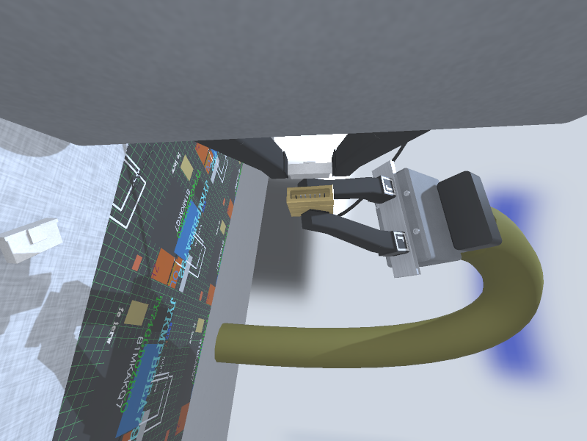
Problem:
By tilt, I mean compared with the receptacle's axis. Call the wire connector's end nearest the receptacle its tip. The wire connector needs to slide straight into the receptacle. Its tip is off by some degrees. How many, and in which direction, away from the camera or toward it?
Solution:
20 degrees, away from the camera.

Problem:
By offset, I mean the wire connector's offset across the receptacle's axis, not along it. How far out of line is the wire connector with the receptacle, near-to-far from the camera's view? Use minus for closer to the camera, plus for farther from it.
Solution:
+12.7 mm

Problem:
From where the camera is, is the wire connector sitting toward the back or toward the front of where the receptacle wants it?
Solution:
back

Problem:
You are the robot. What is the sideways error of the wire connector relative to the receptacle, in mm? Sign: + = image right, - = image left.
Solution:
+1.7 mm

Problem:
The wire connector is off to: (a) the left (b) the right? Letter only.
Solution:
b
